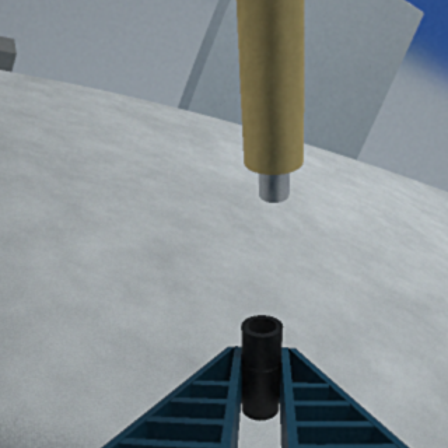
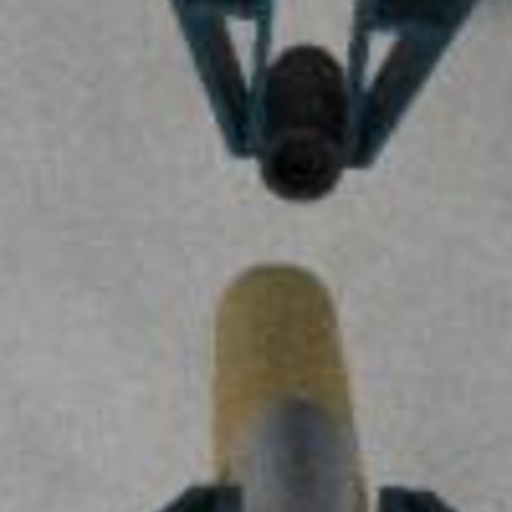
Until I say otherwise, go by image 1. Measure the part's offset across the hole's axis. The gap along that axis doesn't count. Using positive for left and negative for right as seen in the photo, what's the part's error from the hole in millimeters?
-1.7 mm

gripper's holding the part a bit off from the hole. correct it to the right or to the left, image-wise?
to the left

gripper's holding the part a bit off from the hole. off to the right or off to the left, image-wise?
to the right

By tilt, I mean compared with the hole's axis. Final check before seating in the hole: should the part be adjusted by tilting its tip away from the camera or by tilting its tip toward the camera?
It should be adjusted by tilting its tip 12° toward the camera.

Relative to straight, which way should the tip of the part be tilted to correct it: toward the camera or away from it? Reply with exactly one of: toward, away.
toward

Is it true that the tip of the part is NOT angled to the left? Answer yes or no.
yes

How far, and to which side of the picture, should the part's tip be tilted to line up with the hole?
2° to the left

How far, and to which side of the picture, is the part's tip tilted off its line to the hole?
2° to the right
